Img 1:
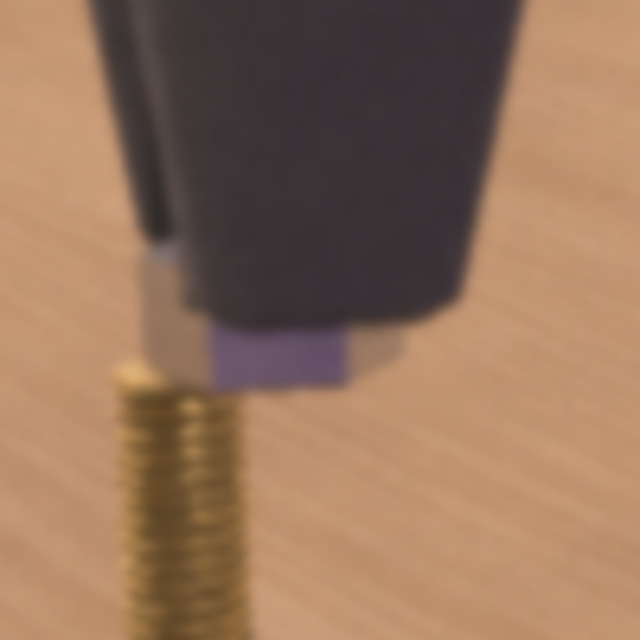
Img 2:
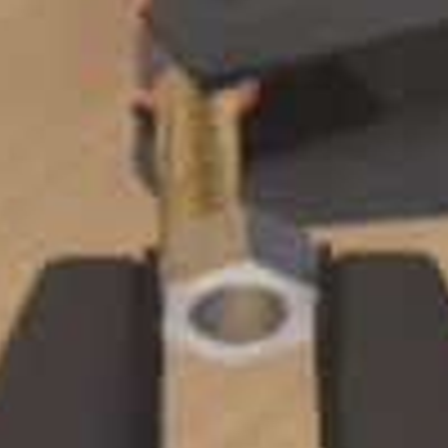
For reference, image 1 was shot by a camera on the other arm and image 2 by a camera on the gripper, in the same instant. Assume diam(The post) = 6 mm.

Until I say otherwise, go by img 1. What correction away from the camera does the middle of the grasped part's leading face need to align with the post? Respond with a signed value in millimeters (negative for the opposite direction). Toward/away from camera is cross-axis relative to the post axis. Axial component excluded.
2

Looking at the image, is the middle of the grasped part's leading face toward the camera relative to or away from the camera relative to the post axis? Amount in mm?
Toward, 2 mm

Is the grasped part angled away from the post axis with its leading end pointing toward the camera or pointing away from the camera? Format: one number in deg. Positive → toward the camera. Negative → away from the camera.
-2.2
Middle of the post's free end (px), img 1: (179, 368)
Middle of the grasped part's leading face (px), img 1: (275, 366)
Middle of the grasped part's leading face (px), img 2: (234, 254)
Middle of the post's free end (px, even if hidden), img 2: (196, 285)
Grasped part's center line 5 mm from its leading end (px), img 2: (238, 313)
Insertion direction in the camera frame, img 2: [0.01, -0.72, 0.69]
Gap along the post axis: 0 mm
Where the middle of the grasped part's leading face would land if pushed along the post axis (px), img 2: (234, 249)
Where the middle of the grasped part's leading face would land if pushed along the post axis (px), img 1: (275, 375)

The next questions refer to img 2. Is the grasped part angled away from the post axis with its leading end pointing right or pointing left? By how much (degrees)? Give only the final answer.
Left, 2.1°

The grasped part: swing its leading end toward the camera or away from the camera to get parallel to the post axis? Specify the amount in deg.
Away, 1.3°
